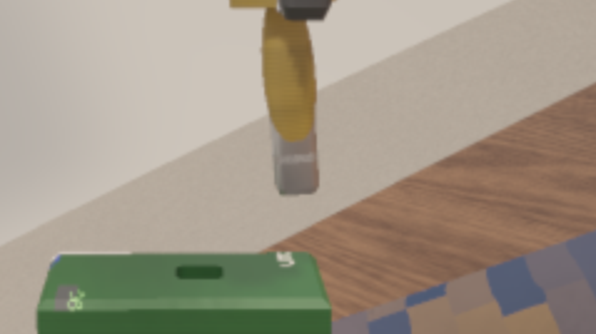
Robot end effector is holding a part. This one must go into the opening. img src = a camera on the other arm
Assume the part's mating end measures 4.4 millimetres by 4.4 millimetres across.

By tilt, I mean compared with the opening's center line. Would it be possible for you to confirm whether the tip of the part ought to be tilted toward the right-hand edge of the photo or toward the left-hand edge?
It ought to be tilted toward the left-hand edge.
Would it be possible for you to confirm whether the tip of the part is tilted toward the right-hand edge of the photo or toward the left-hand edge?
It is tilted toward the right-hand edge.
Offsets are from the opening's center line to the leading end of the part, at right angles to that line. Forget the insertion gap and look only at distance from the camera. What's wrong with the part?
Too close to the camera.
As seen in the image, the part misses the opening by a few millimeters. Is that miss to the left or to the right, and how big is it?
To the right, 10.2 mm
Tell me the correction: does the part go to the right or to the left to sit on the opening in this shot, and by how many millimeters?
To the left, 10.2 millimeters
